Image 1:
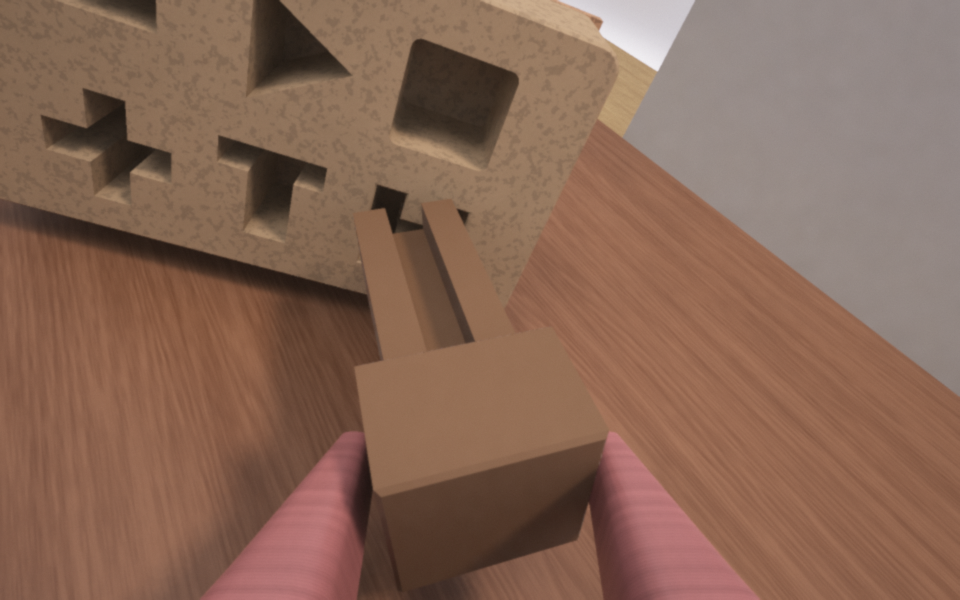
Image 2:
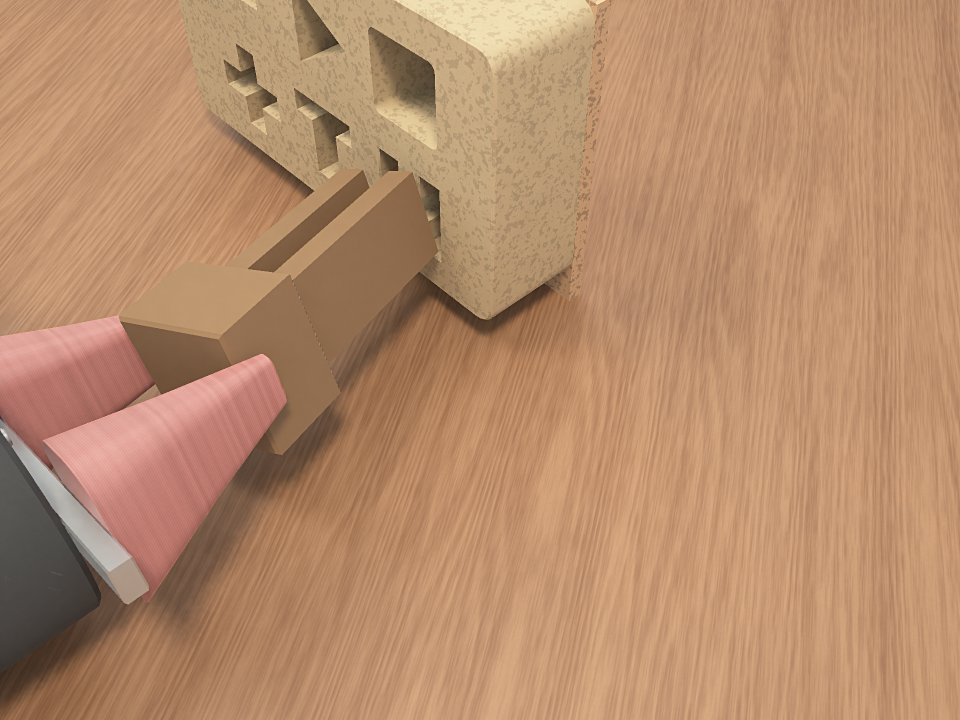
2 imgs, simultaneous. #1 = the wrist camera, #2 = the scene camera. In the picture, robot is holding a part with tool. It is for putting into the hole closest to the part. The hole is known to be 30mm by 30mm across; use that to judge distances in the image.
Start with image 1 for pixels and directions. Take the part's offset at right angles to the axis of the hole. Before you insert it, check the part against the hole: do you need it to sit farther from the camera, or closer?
Farther
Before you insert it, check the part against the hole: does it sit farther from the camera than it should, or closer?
Closer
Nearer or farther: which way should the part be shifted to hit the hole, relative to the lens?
Farther
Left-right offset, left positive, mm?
1 mm
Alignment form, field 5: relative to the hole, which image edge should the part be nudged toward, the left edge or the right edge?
Right edge
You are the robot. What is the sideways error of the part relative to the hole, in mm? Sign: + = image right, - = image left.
-1 mm
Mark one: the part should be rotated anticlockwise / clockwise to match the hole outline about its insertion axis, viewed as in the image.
clockwise
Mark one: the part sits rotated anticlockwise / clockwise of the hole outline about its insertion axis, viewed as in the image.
anticlockwise
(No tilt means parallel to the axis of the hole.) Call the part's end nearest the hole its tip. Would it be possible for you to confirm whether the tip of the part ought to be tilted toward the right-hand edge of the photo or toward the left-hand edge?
It ought to be tilted toward the right-hand edge.
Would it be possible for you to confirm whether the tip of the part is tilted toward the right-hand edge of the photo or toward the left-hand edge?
It is tilted toward the left-hand edge.
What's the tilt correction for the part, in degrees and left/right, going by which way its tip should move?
16.5° right
